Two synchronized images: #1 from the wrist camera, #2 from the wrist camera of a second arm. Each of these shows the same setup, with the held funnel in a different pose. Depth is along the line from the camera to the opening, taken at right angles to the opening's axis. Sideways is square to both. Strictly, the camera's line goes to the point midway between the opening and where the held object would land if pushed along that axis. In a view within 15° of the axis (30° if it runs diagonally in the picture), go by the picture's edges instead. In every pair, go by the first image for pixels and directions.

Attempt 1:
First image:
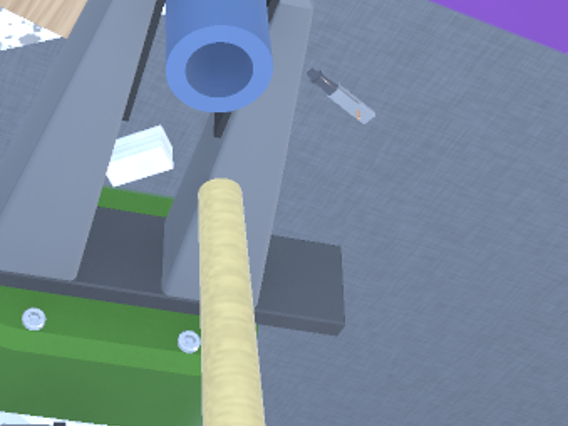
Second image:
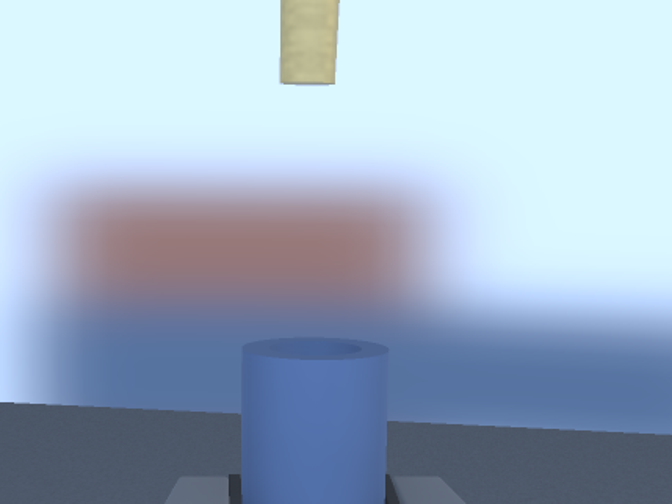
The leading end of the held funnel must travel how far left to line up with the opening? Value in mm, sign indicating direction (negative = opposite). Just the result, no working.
-0.8
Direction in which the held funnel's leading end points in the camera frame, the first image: [-0.01, -0.78, 0.62]

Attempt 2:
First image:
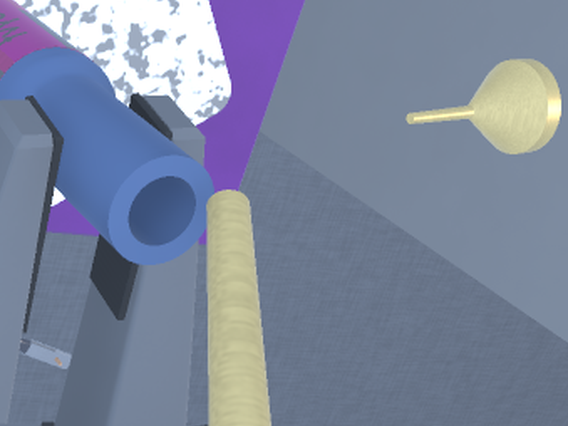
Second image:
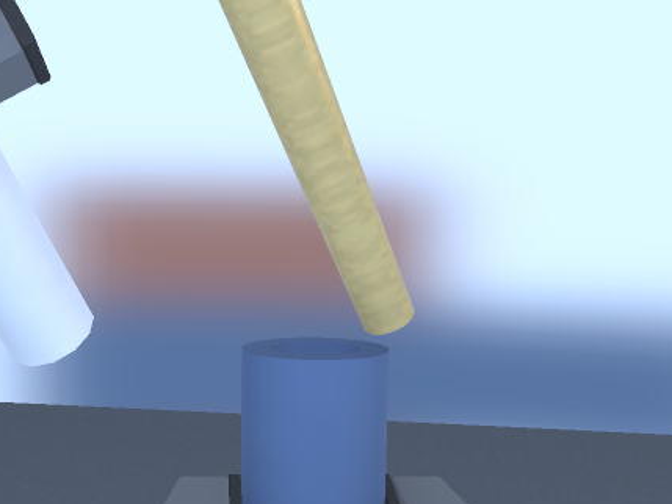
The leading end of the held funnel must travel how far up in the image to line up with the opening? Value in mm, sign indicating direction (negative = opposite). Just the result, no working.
-6.2
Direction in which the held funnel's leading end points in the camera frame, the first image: [0.01, -0.75, 0.66]

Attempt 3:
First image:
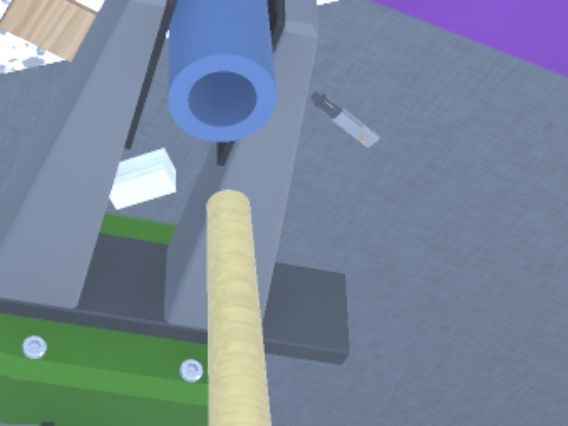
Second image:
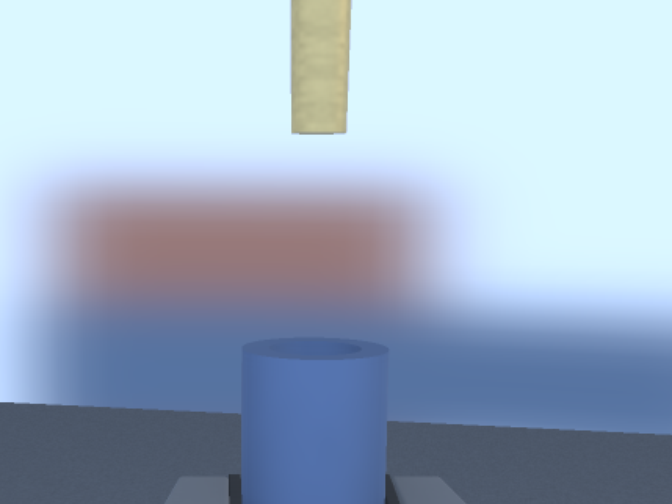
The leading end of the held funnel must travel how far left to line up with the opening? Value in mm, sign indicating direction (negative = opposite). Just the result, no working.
0.0
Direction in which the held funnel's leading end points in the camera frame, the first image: [0.01, -0.75, 0.66]

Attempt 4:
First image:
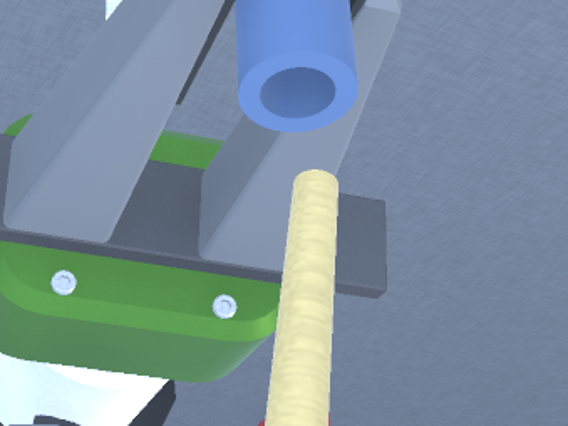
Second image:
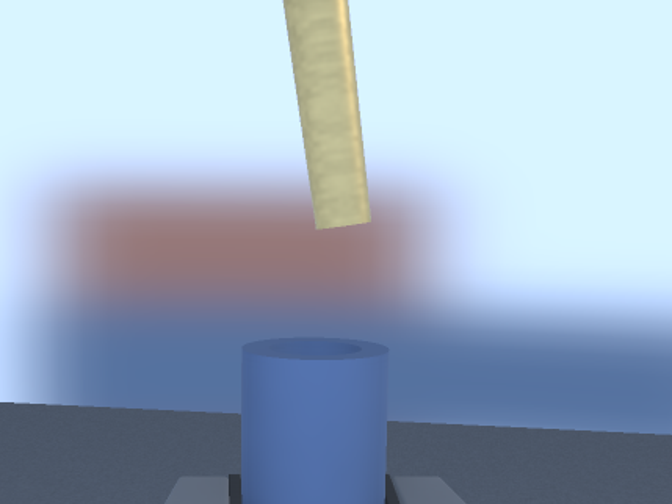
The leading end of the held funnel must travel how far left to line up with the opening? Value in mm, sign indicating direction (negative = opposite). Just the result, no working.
1.6
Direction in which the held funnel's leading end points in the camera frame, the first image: [0.14, -0.81, 0.57]

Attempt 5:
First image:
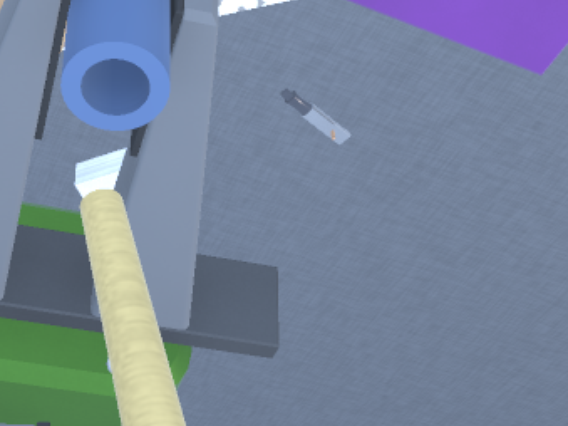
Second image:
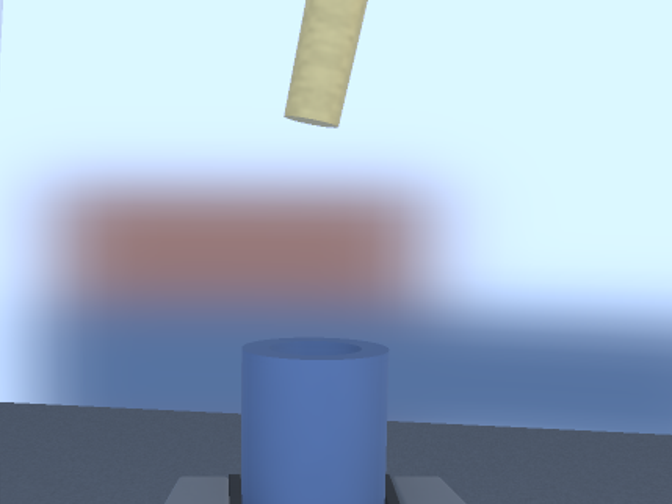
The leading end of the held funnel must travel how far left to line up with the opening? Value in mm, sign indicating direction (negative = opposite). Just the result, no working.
-1.1
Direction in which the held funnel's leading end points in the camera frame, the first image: [-0.19, -0.75, 0.64]
